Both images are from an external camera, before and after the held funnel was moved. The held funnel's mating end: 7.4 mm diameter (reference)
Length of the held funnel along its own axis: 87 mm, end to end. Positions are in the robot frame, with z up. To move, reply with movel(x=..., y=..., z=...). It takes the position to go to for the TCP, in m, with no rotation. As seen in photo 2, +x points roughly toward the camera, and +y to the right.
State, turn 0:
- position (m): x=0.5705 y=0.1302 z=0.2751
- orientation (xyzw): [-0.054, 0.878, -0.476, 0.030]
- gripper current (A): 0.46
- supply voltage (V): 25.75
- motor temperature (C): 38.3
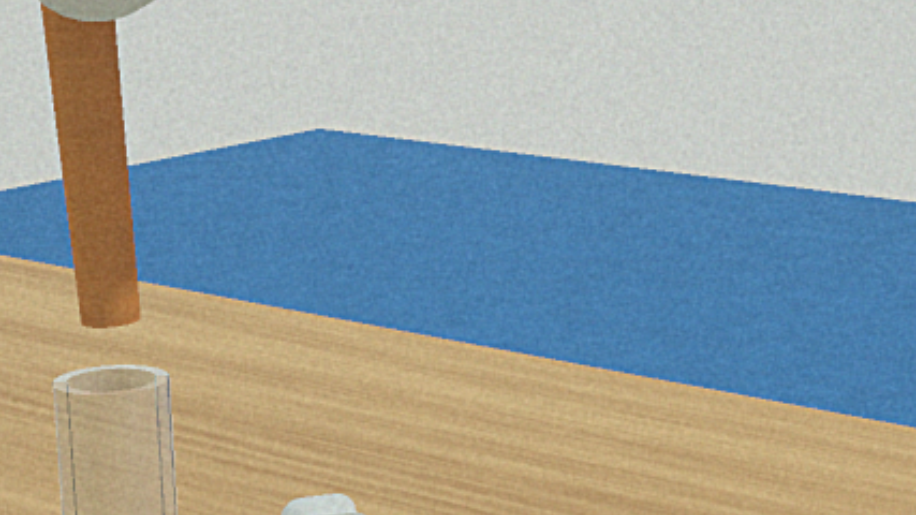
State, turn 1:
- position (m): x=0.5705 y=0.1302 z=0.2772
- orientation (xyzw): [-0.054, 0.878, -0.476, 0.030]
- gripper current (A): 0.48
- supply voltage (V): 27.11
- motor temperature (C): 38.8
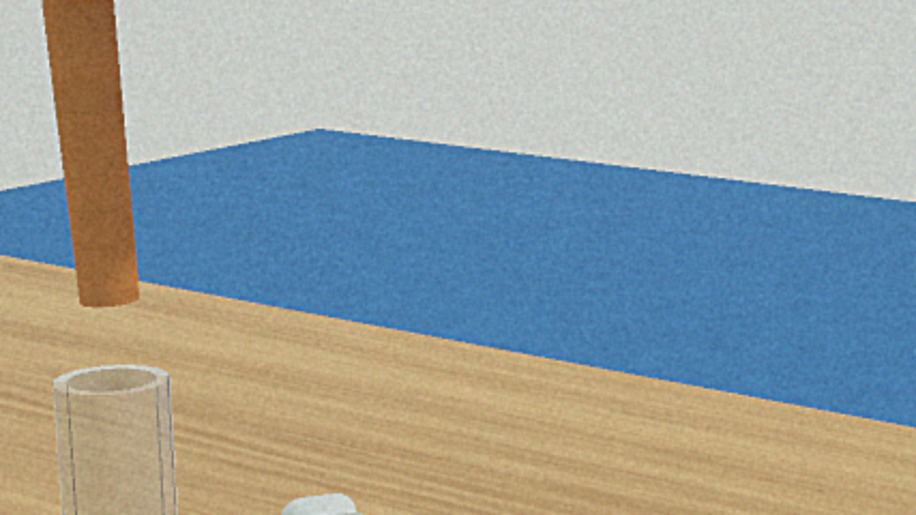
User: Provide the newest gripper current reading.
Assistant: 0.48 A
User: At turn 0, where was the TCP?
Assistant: x=0.5705 y=0.1302 z=0.2751
